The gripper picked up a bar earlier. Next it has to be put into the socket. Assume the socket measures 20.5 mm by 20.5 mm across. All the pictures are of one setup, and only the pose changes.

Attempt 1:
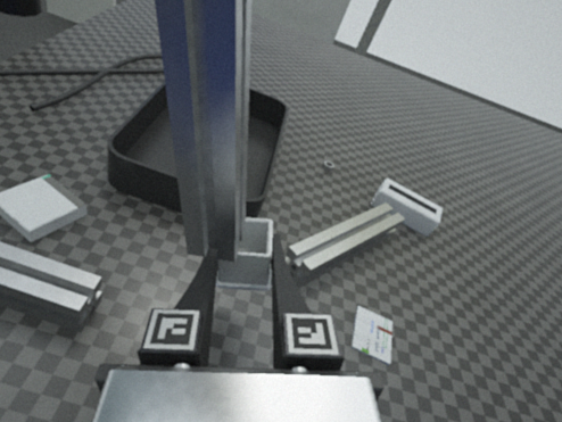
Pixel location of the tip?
(217, 241)

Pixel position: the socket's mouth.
(245, 235)

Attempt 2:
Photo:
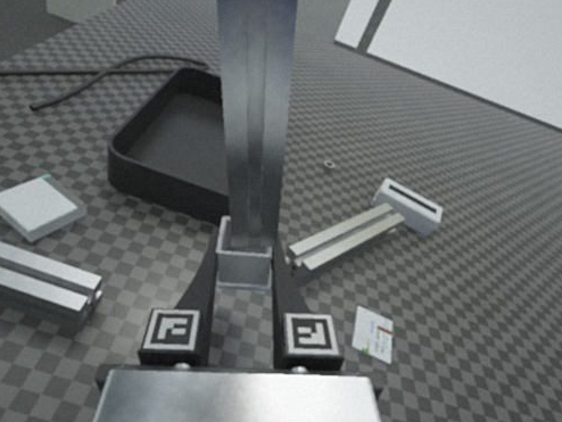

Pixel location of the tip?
(254, 230)

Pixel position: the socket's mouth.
(245, 235)

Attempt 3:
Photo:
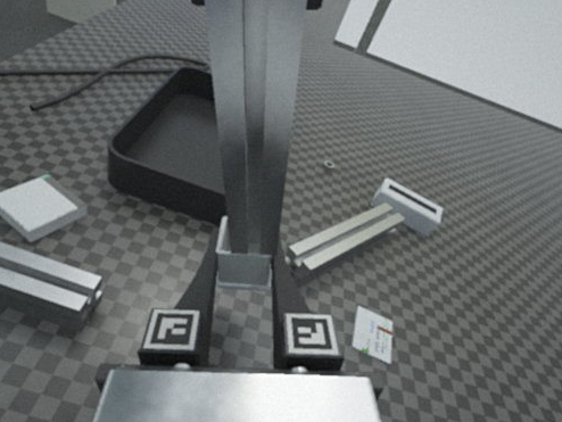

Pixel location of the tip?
(254, 235)

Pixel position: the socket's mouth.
(245, 235)

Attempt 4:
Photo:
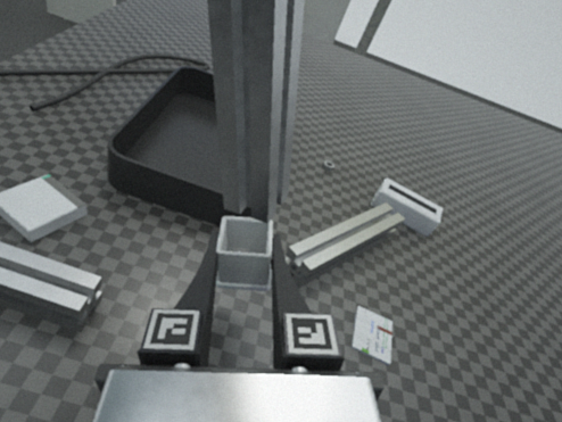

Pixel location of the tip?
(256, 201)

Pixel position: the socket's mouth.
(245, 235)

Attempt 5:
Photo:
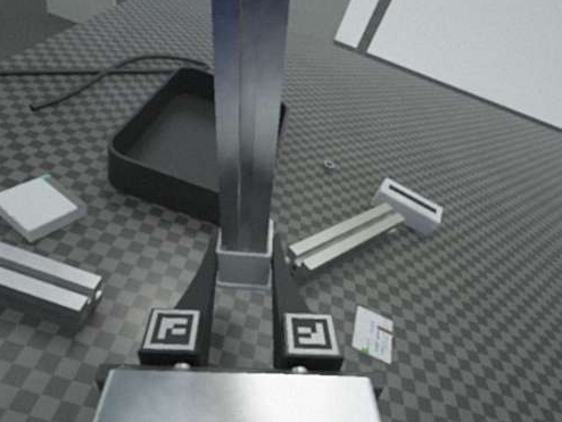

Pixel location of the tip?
(245, 231)

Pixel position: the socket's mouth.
(245, 235)

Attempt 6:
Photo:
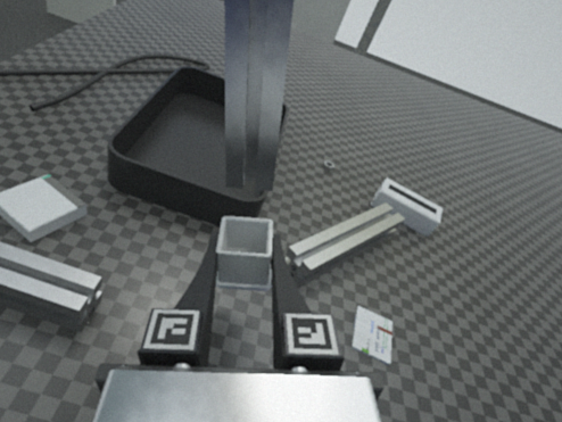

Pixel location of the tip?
(250, 175)

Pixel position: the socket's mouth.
(245, 235)

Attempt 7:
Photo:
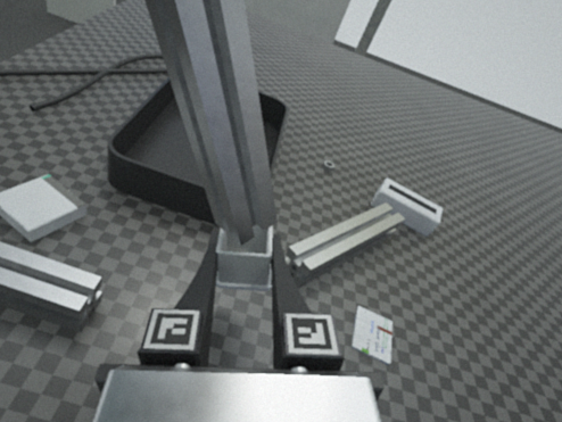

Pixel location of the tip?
(246, 222)

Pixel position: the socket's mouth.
(245, 235)

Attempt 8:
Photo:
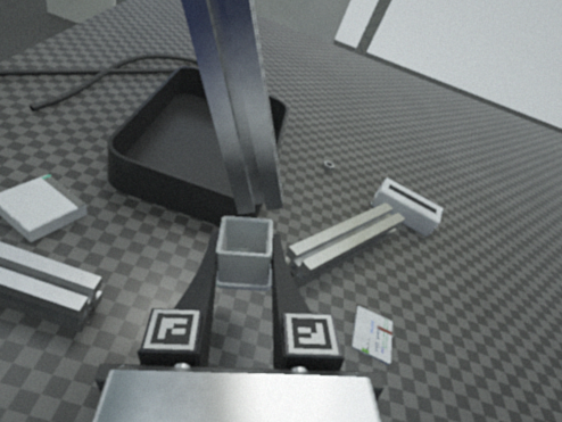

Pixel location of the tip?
(260, 198)

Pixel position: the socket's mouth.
(245, 235)
